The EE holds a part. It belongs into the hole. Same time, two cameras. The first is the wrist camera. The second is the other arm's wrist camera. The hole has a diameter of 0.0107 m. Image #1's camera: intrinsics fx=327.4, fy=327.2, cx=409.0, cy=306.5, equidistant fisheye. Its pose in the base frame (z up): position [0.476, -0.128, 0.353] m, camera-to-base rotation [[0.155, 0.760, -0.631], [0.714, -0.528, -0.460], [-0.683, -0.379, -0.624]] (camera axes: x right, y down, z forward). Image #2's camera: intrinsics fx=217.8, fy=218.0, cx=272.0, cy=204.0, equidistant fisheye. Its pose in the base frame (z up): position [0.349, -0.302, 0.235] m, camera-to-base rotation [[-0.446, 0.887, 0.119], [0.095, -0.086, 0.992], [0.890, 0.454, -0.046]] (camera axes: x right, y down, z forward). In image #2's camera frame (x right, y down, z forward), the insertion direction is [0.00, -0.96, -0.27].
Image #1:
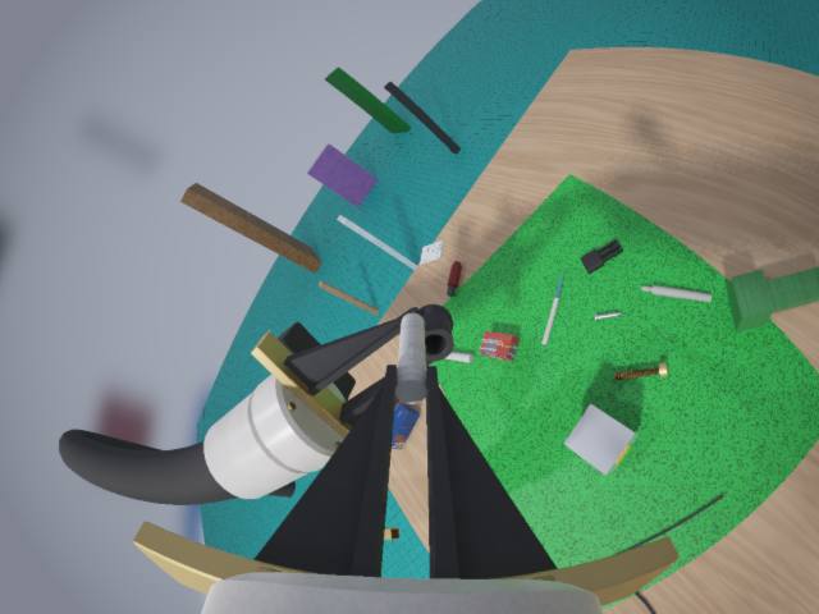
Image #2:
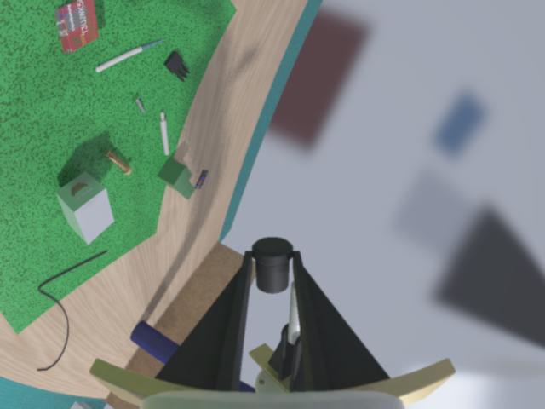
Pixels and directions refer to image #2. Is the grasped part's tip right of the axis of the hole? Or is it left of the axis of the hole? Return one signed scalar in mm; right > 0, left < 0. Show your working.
Leading end at (300, 284), hole at (272, 283)
Gap along the axis ≈ 0.1 mm
Pushed straight in, it lands at (300, 284)
Its miss has a component of 27.8 px right
Scale that way ≈ 1.88 px/mm
Offset = 27.8 / 1.88 = 14.8 mm
Answer: 14.8
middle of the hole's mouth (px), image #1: (434, 345)
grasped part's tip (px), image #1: (412, 323)
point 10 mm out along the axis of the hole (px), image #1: (435, 357)
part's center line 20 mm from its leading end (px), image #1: (412, 347)
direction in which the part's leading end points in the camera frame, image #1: [0.02, -0.42, 0.91]
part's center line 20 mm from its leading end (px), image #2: (297, 311)
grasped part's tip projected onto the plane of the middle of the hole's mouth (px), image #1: (412, 323)
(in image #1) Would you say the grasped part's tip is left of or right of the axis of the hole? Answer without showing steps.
left
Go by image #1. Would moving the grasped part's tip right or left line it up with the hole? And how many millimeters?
9.2 mm right
